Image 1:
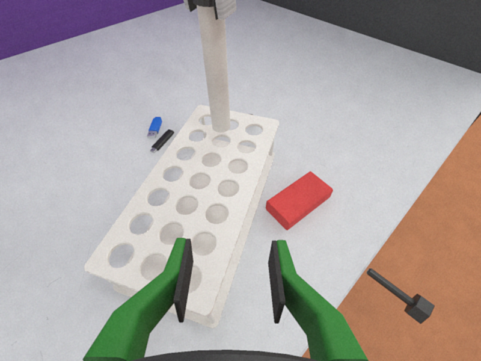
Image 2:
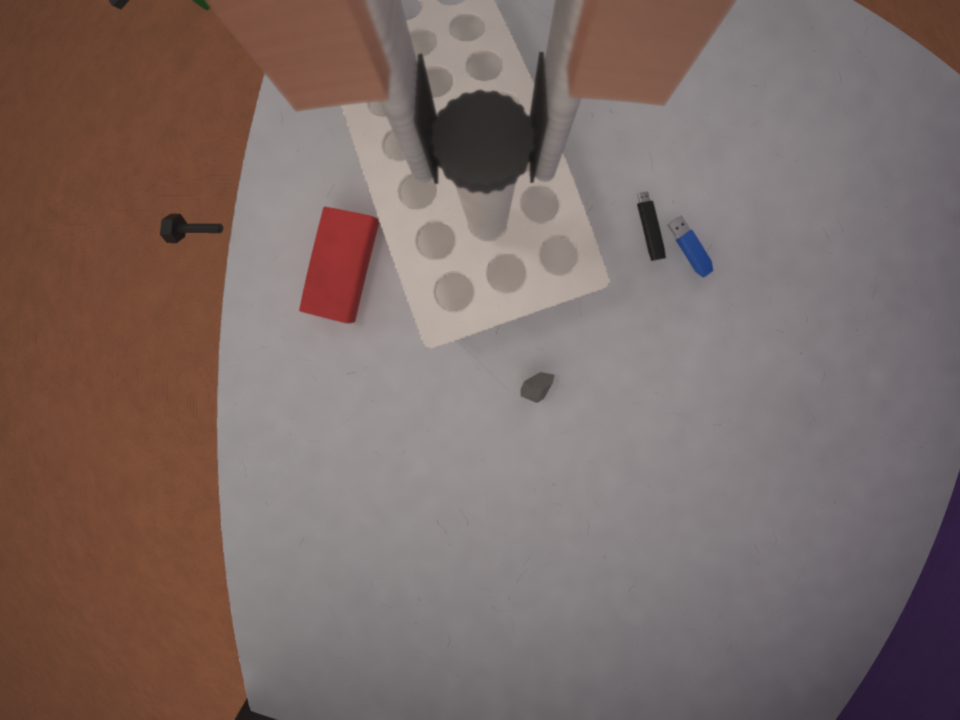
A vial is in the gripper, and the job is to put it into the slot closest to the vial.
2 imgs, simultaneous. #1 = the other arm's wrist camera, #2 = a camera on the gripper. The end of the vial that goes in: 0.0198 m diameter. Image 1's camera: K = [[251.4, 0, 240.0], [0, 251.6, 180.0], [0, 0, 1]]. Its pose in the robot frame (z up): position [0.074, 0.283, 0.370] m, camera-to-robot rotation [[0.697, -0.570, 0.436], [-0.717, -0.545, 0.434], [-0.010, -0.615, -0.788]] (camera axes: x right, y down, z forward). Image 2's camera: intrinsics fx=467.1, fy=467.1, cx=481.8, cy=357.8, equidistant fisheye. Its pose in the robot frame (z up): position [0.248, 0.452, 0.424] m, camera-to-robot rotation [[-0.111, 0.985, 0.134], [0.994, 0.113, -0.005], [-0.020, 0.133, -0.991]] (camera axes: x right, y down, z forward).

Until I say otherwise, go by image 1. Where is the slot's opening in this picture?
(221, 140)
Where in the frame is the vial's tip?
(221, 127)
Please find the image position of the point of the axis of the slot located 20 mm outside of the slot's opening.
(219, 126)
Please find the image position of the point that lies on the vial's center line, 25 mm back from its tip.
(219, 107)
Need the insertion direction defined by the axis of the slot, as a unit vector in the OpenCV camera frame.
[0.01, 0.62, 0.79]
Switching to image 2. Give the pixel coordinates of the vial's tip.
(487, 219)
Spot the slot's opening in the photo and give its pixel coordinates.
(488, 221)
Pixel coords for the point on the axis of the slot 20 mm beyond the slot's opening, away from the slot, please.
(487, 214)
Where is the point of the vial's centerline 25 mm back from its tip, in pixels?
(487, 210)
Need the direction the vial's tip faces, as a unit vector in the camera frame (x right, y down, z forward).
[0.02, -0.13, 0.99]
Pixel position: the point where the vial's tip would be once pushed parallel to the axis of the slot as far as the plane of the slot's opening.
(487, 225)
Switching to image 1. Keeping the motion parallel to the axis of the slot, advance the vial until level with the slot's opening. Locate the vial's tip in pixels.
(222, 139)
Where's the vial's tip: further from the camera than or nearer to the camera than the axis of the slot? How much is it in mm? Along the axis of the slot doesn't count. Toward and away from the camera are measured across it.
1.4 mm further
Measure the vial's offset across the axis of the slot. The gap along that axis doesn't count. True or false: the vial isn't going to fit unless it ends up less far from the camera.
True
